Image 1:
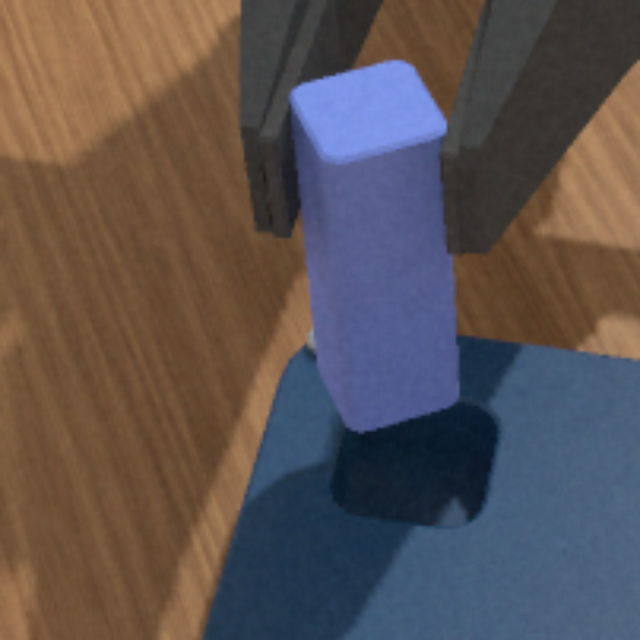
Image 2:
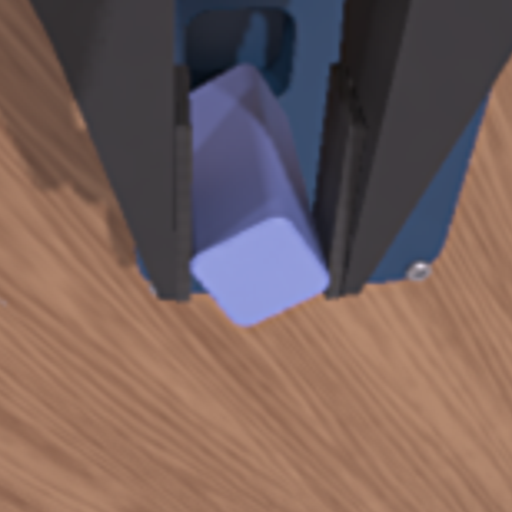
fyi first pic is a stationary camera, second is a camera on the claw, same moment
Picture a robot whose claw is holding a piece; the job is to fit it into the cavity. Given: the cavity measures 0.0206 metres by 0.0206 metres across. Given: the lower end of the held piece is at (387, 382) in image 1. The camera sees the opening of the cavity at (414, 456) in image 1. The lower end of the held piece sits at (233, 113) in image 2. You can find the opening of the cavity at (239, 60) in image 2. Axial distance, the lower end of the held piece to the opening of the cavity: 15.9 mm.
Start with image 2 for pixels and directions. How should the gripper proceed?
Tilt the piece's tail end 7 deg to the far side, pivoting on its tip. Twist it 32 deg clockwise, as seen from its tail end. Shift the piece 3 mm right. Then slide it straight in.
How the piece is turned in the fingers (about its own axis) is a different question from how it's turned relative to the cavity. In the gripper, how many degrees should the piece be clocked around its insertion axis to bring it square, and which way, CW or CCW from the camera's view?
32° CW
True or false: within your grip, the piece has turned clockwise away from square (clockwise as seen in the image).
False
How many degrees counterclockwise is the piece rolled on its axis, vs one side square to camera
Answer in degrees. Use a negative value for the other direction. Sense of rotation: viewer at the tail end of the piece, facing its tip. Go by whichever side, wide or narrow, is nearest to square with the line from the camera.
22
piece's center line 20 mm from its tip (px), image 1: (379, 267)
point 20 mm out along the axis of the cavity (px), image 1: (410, 363)
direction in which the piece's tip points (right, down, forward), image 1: [0.04, 0.70, 0.71]
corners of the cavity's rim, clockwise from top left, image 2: (184, 13), (299, 8), (289, 103), (183, 108)
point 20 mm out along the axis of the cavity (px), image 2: (253, 125)
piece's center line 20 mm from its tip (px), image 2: (243, 176)
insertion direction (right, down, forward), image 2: [-0.07, -0.73, 0.68]
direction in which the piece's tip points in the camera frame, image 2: [-0.03, -0.64, 0.77]
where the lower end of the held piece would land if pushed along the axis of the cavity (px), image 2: (223, 62)
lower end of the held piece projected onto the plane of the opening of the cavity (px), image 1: (392, 454)
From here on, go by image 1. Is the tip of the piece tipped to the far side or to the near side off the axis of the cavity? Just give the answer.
near side
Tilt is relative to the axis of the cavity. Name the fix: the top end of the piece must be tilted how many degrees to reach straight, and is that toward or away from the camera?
7 degrees toward the camera
